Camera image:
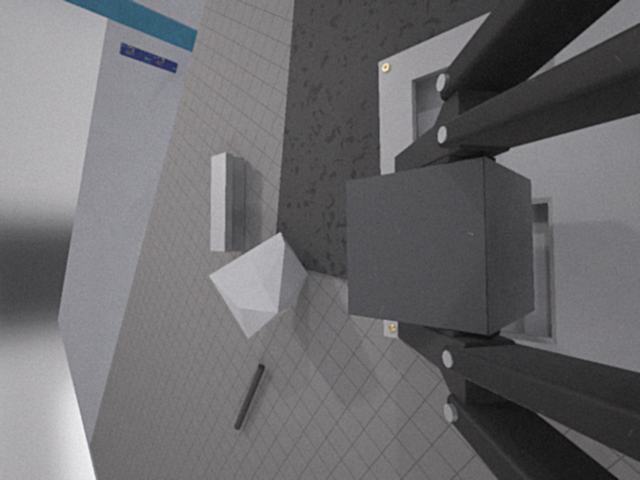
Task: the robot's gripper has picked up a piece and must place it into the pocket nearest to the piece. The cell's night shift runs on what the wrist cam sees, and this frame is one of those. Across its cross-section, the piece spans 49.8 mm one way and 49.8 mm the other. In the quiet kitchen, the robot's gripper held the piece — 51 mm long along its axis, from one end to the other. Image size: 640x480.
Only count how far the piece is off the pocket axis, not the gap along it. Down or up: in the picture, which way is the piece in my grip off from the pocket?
up
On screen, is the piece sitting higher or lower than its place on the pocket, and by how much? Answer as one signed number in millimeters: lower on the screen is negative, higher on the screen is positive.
+10.6 mm
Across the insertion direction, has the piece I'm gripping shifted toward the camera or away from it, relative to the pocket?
It has shifted toward the camera.
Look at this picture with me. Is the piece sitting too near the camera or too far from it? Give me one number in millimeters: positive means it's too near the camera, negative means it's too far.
+3.9 mm
